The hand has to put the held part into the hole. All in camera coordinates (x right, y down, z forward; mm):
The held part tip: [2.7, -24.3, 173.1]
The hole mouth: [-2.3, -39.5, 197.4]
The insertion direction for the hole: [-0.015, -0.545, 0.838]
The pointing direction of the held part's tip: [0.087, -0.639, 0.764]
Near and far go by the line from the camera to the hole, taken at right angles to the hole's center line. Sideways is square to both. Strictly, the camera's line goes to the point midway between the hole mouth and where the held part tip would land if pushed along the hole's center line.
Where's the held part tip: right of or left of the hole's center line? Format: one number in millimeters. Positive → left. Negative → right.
-5
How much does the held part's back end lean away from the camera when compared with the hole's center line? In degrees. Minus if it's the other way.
+7
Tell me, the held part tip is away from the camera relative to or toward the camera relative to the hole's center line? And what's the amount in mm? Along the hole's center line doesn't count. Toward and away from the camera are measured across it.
0 mm
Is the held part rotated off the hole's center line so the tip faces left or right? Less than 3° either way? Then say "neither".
right
